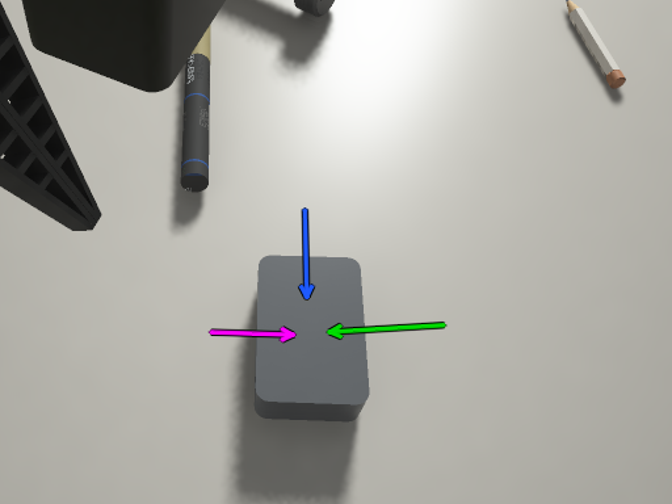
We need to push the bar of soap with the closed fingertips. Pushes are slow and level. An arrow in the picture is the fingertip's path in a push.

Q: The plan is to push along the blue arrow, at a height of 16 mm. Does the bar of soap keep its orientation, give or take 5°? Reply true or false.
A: true
